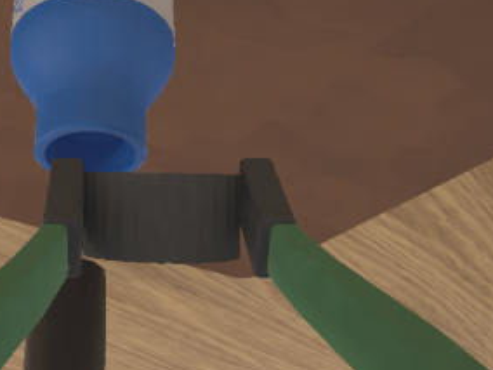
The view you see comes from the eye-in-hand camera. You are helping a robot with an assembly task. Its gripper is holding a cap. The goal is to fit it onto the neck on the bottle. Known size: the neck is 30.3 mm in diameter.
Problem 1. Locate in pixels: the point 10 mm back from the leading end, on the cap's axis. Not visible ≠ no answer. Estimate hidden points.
(161, 216)
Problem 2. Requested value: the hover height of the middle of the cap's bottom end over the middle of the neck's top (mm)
15.4
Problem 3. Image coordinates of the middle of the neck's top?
(90, 156)
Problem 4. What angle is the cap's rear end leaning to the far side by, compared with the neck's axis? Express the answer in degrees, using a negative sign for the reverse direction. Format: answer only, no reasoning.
29
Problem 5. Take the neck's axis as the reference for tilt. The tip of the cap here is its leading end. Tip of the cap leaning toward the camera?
Yes
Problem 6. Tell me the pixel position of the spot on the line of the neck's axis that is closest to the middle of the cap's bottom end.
(89, 207)
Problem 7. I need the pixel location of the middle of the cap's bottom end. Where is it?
(161, 173)
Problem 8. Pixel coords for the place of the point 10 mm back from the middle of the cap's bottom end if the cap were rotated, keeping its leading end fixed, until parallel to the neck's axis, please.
(162, 211)
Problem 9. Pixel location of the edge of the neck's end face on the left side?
(36, 156)
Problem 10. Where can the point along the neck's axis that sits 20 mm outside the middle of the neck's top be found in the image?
(88, 224)
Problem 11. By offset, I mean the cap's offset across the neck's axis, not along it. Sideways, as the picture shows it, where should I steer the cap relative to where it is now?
Further left
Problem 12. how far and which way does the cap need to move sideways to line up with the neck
17.9 mm left
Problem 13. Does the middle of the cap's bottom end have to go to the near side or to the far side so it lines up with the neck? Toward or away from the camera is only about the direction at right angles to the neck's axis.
Far side
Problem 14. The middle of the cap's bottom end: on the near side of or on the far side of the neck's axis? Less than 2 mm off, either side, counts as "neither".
Near side
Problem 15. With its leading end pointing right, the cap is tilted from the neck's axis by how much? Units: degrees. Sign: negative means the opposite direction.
1
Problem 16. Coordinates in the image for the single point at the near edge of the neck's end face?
(88, 126)
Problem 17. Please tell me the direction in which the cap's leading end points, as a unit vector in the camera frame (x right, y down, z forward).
[0.02, -0.99, 0.10]
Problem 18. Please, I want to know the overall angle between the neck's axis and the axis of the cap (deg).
29
